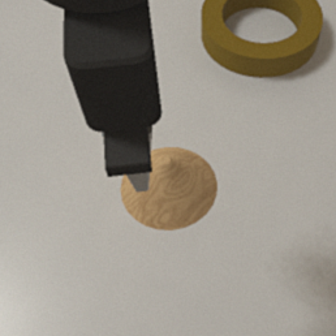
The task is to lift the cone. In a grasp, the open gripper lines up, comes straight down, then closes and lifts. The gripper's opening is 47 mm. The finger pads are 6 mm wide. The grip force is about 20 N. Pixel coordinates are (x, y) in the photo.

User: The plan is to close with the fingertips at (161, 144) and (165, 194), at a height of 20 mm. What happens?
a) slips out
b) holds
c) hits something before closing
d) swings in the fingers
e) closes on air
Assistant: c
